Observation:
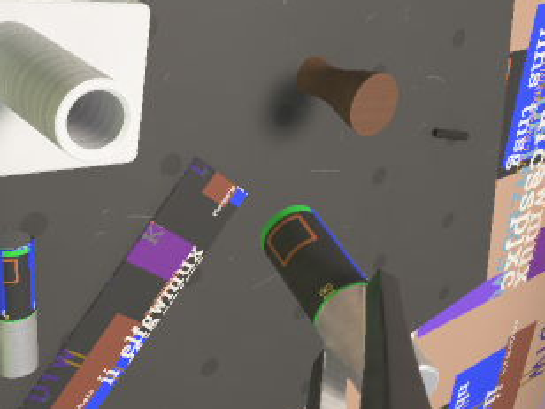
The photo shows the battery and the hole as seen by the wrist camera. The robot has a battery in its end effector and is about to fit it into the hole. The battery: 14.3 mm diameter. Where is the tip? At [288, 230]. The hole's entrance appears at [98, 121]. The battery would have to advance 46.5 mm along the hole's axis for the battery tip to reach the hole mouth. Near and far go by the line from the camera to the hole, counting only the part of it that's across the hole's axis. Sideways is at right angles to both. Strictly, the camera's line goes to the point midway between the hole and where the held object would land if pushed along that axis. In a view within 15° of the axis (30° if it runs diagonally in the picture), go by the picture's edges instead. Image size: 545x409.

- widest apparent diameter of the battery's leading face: 64 px
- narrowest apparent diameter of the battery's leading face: 43 px
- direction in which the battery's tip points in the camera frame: [-0.48, -0.60, 0.64]
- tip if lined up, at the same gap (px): [211, 202]
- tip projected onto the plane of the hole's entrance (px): [175, 154]
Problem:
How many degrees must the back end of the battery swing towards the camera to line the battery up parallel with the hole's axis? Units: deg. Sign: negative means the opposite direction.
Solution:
-3
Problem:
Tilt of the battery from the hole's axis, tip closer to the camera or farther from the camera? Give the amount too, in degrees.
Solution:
3° farther
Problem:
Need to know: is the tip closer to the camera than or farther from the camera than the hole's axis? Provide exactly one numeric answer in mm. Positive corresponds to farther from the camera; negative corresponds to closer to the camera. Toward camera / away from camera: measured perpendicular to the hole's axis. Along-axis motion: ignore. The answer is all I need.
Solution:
24.1
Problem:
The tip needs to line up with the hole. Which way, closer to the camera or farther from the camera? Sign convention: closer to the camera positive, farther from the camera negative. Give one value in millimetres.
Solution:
24.1
